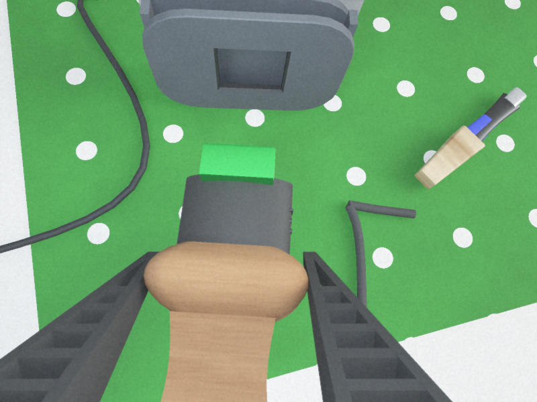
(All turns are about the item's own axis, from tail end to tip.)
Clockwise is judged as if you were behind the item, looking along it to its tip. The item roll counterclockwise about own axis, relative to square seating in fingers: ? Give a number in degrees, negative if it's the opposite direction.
0
